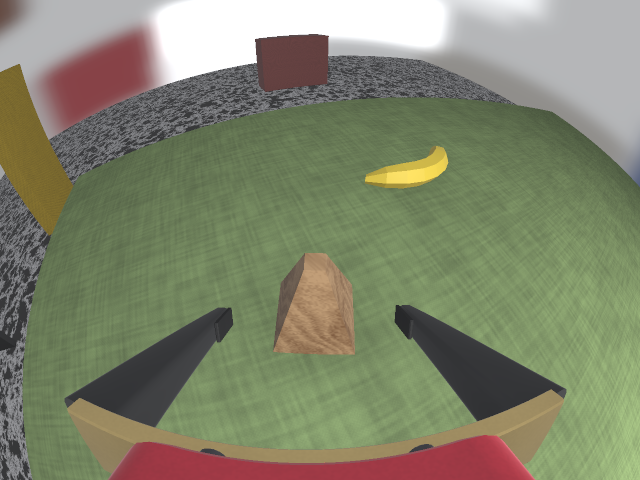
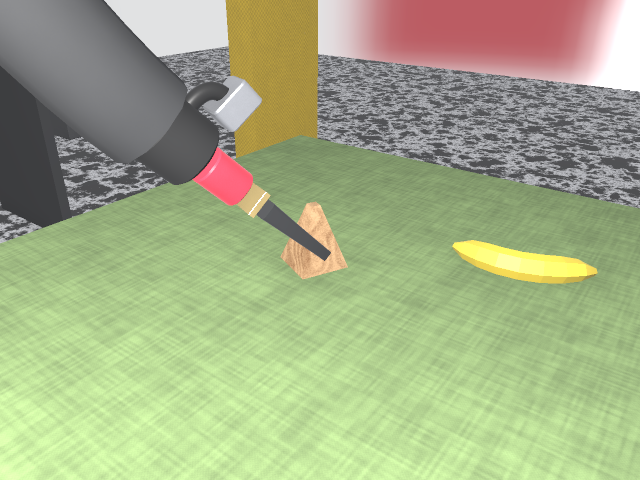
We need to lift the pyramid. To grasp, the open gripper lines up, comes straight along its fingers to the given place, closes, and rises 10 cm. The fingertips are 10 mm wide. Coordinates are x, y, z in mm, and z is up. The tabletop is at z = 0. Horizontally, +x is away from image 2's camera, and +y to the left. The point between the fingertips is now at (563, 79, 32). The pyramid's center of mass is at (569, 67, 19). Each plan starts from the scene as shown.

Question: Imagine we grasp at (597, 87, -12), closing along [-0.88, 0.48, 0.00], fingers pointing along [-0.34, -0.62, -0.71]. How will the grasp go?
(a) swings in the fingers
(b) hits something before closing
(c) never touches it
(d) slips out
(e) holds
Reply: b

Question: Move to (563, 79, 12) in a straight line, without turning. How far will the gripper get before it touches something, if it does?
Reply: All the way

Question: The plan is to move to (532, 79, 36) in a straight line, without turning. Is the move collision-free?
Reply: Yes.
